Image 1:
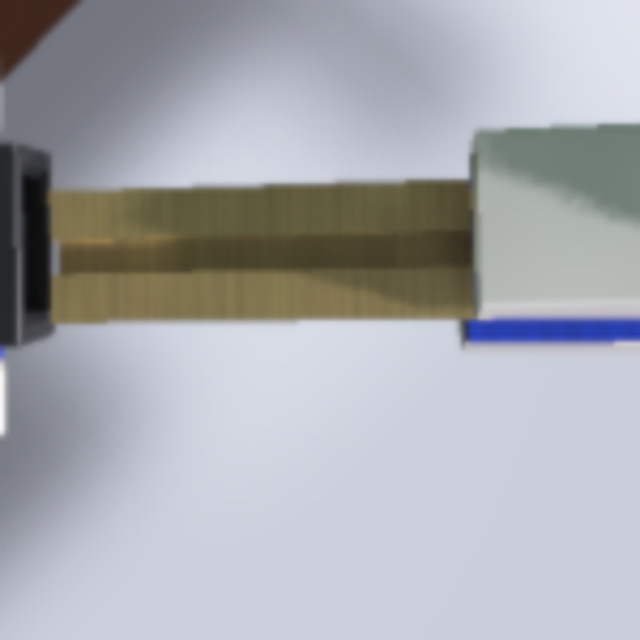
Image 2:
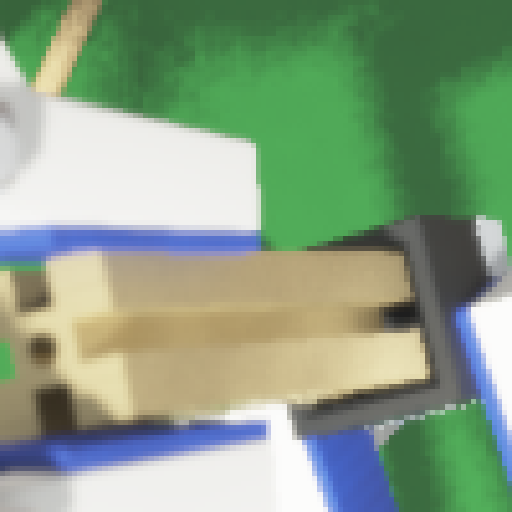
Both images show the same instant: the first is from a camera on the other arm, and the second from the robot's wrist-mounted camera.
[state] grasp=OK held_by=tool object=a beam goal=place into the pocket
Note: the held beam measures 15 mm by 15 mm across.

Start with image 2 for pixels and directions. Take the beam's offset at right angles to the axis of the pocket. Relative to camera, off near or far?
Near
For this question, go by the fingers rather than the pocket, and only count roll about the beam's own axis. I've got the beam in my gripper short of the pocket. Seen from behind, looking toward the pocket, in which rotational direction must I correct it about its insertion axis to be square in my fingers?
Clockwise
